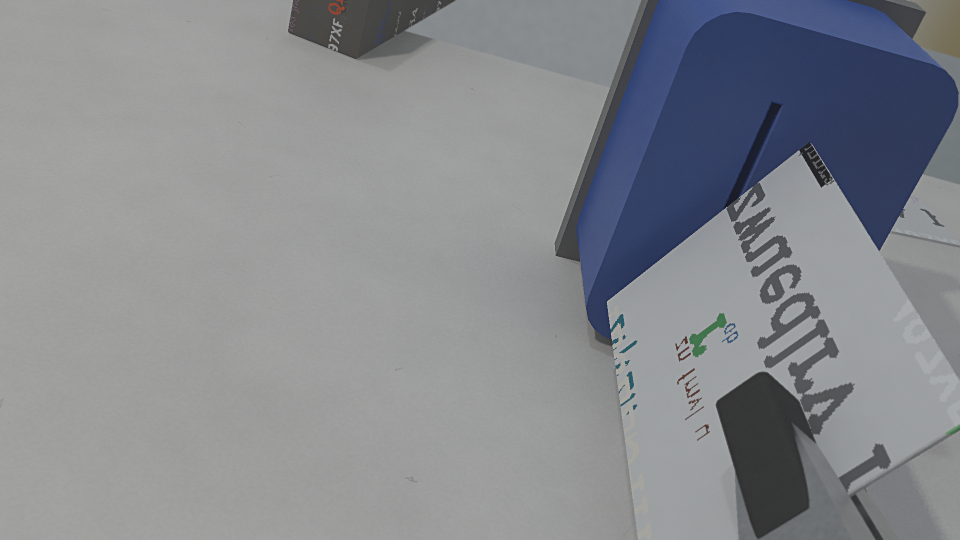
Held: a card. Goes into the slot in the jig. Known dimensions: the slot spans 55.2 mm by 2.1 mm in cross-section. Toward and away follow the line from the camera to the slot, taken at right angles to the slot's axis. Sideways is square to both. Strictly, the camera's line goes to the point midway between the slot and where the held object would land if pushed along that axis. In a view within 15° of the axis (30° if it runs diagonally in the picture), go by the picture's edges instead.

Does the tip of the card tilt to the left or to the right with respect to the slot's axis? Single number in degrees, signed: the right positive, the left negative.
0
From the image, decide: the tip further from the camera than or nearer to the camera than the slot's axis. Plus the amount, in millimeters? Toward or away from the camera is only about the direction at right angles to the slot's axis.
nearer, 3.4 mm
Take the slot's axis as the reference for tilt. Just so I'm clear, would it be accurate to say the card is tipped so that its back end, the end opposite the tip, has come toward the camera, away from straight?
Yes
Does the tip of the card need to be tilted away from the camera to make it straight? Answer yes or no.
no
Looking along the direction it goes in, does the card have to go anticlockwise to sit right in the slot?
Yes
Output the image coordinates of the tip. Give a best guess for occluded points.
[704, 226]
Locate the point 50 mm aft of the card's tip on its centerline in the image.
[750, 367]
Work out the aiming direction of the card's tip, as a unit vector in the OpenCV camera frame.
[0.04, -0.51, 0.86]
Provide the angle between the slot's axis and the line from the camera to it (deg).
31°
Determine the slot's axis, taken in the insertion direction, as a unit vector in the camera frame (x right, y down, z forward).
[0.02, -0.53, 0.85]
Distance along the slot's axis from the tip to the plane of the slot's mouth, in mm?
5.3 mm
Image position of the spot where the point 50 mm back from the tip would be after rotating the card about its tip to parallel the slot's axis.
[755, 372]
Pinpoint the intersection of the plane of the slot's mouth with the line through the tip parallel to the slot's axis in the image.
[700, 214]
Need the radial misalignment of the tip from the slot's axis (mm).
5.6 mm
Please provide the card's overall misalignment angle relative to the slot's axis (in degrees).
2°
